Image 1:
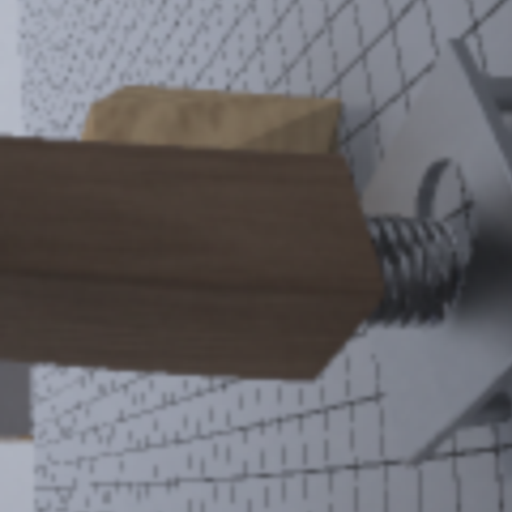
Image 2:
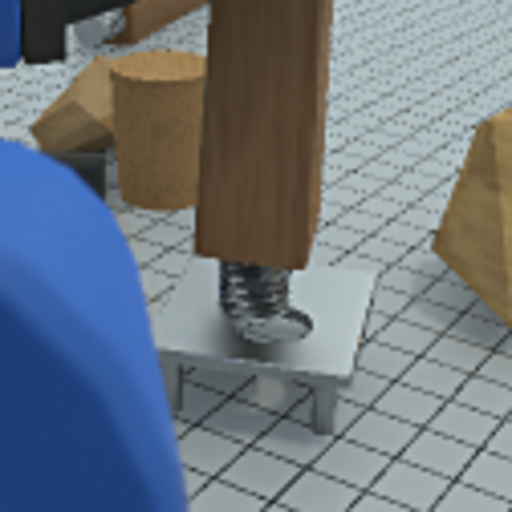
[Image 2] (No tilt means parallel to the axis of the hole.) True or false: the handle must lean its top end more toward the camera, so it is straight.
False
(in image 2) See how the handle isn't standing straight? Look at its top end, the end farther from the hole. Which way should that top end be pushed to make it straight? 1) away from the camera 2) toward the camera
1
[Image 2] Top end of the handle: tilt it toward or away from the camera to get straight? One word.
away
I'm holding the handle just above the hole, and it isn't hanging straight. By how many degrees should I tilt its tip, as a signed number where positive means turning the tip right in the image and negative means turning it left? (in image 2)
2°
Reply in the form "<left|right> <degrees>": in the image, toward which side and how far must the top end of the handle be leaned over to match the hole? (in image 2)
left 2
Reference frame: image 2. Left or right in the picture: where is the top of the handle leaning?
Right
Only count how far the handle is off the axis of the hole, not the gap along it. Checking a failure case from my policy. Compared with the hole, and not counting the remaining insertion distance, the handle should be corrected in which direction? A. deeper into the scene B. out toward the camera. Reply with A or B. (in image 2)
B
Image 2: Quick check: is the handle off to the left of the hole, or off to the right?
It's off to the left.
